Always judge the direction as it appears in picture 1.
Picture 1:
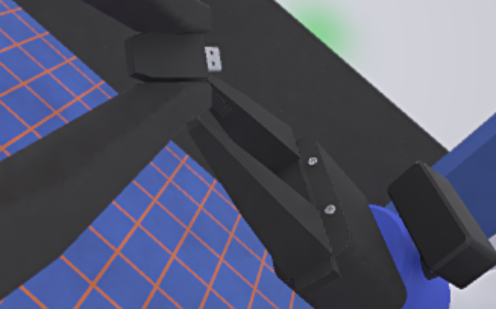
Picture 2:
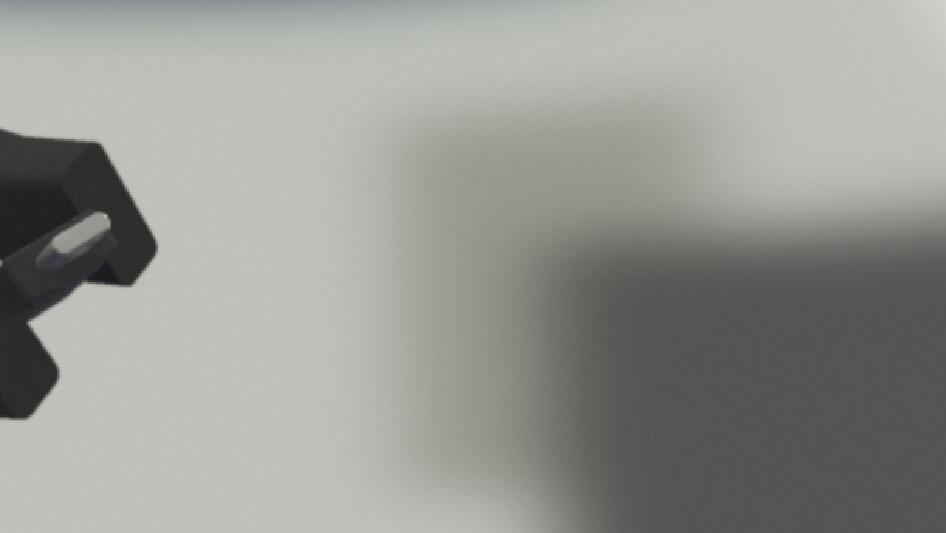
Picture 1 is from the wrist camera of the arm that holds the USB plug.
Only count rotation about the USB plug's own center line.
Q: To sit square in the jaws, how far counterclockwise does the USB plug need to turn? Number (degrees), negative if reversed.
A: -16.5
